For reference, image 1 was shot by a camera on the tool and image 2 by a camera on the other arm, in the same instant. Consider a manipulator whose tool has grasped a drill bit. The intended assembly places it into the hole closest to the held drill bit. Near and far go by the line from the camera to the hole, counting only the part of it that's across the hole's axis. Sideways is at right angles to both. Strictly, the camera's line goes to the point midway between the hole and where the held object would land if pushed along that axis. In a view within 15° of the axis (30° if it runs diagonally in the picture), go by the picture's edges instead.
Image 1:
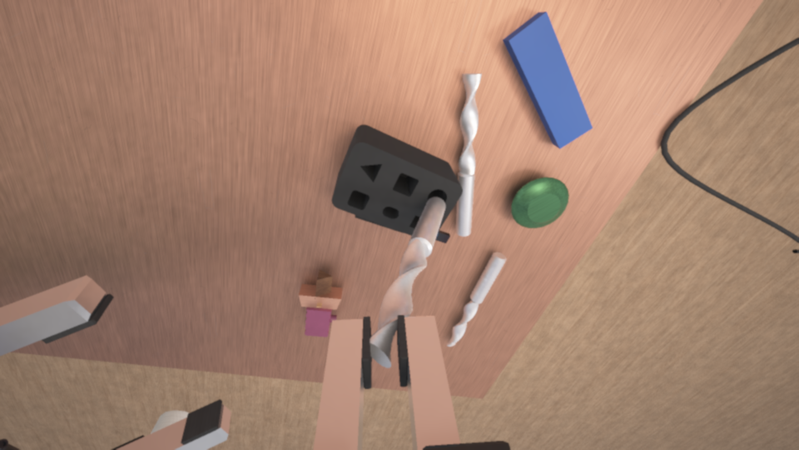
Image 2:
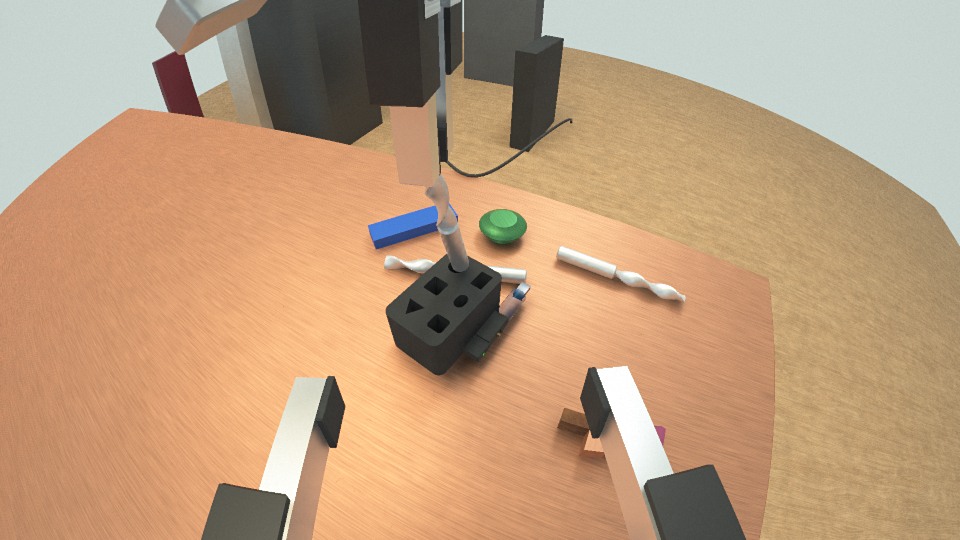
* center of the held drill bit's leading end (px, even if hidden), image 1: [436, 205]
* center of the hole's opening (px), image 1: [437, 198]
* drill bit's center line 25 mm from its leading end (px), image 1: [429, 222]
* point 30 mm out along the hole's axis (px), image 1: [445, 222]
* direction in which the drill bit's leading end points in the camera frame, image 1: [0.26, -0.46, 0.85]
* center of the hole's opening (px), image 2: [456, 266]
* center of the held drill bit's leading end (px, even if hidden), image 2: [460, 264]
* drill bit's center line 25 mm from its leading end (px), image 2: [455, 248]
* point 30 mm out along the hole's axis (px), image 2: [455, 235]
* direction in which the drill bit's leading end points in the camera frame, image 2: [0.10, 0.43, 0.90]
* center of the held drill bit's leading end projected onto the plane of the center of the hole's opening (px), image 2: [460, 268]
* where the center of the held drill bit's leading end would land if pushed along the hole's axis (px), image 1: [435, 202]
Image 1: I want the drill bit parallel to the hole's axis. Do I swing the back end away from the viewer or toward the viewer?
away
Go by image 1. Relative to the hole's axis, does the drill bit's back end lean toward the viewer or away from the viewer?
toward
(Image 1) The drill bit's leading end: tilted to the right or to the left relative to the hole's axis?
right
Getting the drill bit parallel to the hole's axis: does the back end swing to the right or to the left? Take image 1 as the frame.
right
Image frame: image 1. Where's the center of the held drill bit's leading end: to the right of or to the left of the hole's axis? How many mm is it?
2.0 mm left
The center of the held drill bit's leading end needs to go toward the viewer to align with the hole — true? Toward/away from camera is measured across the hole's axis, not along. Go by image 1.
yes
